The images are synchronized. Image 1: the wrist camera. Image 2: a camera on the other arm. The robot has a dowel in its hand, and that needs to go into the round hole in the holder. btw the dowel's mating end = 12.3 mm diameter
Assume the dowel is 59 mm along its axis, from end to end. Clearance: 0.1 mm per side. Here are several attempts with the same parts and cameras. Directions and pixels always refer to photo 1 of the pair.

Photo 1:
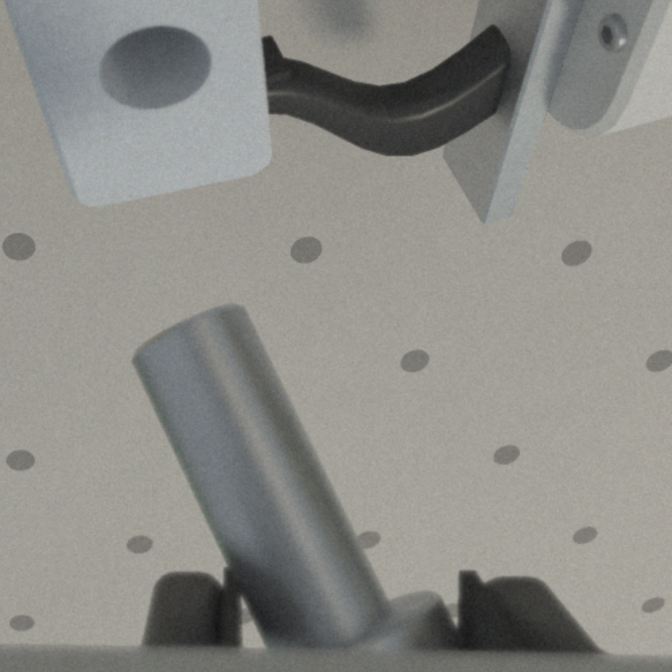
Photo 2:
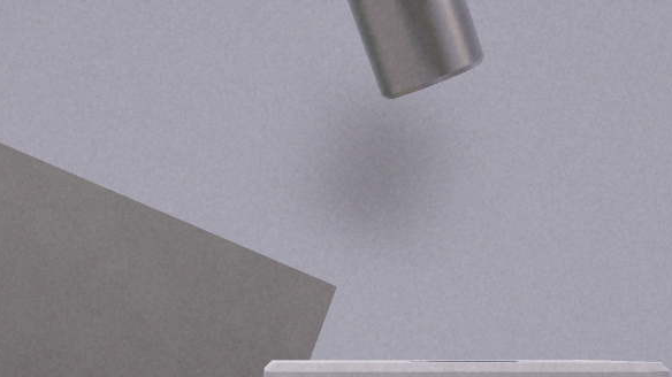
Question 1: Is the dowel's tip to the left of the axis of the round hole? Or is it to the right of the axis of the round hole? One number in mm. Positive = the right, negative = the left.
-1.9
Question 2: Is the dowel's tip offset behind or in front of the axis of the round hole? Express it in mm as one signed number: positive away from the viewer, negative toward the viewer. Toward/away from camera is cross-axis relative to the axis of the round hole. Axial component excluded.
3.2
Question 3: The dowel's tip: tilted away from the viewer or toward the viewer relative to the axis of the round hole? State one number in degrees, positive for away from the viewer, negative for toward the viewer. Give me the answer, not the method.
-22
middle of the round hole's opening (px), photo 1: [155, 69]
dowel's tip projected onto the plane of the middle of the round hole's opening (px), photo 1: [142, 92]

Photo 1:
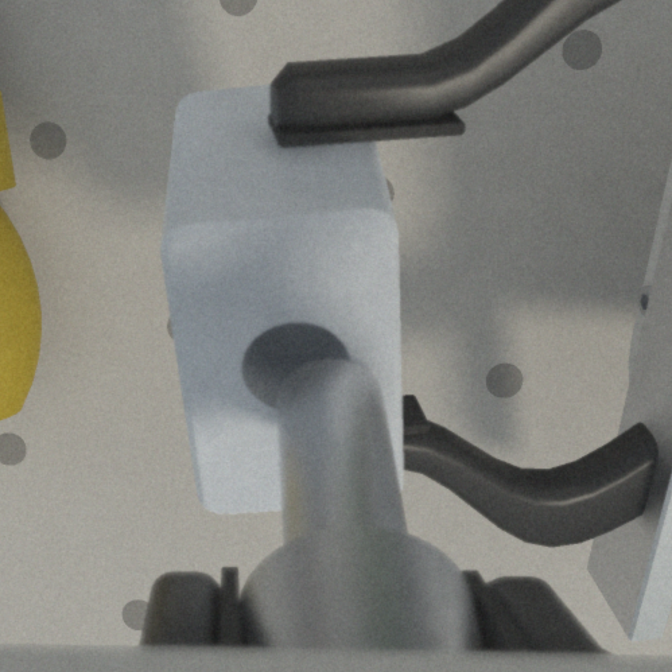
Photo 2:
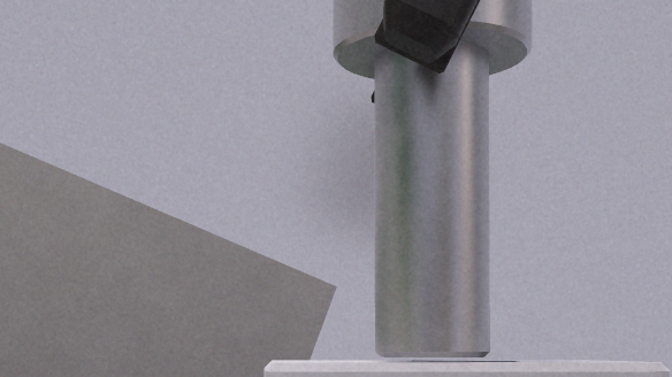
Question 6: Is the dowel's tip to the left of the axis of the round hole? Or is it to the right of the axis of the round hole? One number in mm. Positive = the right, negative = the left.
3.5
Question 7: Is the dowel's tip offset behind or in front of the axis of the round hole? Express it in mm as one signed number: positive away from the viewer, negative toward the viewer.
4.5
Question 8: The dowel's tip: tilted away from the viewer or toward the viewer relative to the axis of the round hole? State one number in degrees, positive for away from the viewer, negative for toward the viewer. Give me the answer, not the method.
0
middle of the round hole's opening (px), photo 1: [296, 368]
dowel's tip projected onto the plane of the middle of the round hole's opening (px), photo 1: [329, 396]
